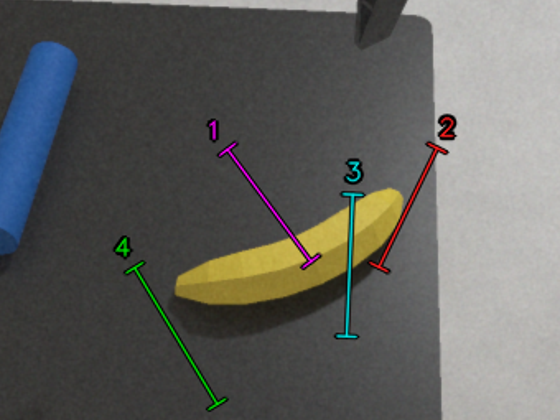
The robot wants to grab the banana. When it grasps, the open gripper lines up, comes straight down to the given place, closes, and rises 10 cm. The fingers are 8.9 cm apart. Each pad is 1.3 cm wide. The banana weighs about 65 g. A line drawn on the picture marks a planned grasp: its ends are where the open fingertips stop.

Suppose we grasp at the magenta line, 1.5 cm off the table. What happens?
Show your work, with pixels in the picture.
Open fingertips: [227, 149] and [310, 261]
Way in: a finger hits the banana at [310, 251].
Answer: A finger hits the banana on the way in.
